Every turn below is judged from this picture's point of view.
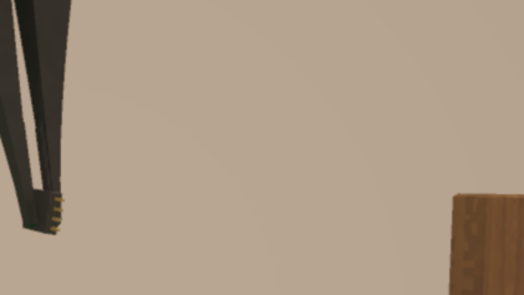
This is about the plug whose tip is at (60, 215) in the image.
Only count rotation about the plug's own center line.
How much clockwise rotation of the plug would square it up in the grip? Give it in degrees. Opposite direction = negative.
-7
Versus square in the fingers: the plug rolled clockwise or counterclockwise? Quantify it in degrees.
Clockwise, 7°
